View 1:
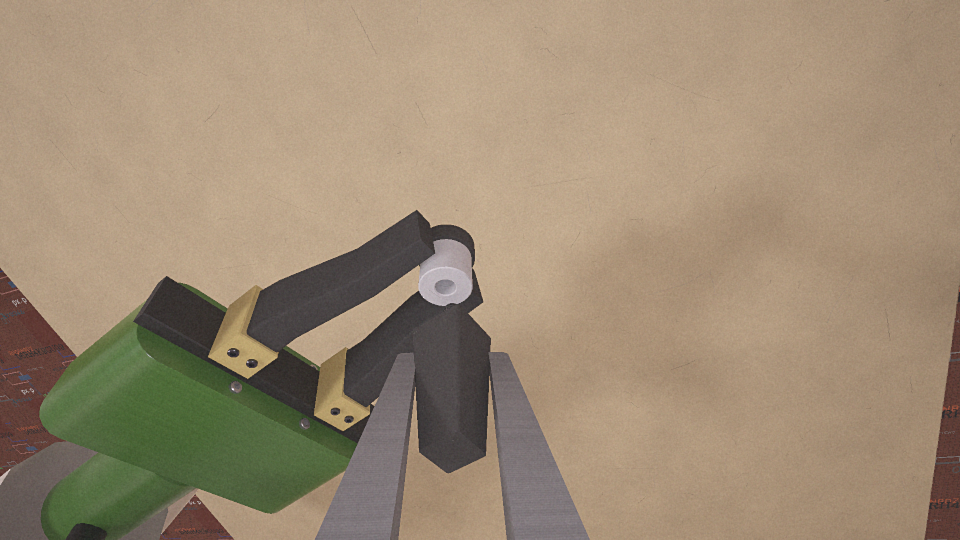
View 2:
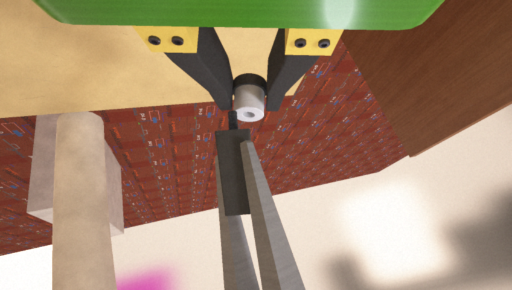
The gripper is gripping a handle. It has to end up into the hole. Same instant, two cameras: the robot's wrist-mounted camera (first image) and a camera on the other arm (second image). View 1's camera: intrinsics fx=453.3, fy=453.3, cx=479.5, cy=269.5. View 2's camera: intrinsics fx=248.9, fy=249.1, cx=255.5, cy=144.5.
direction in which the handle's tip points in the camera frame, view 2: [-0.08, -0.96, 0.28]
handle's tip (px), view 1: (452, 308)
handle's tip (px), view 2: (232, 112)
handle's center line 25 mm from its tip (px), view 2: (234, 150)
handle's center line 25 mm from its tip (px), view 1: (452, 355)
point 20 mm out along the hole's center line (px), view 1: (444, 329)
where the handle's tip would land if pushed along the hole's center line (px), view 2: (232, 111)
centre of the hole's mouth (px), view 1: (445, 287)
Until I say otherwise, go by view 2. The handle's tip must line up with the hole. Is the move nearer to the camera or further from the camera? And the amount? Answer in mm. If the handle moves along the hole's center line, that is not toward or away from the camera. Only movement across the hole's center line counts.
3.4 mm further
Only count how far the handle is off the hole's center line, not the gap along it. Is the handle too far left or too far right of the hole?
left
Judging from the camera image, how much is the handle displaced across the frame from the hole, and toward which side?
10.1 mm toward the left
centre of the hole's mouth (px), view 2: (248, 115)
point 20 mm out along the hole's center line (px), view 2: (247, 144)
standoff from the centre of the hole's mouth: 0.5 mm
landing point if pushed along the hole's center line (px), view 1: (452, 307)
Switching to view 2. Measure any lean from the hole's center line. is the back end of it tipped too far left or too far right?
right
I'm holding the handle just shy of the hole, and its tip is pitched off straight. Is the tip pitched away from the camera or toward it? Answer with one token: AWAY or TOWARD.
TOWARD
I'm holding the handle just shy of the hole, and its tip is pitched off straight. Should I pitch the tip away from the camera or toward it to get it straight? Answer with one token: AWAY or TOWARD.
AWAY
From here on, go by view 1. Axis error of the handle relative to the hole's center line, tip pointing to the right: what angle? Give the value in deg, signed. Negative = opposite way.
0
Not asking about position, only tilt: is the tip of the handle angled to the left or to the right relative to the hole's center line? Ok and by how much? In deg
0 degrees
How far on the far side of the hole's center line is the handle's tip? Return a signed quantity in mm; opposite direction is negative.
10.4
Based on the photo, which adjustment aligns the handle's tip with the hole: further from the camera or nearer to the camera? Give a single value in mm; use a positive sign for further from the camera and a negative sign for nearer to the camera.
-10.4
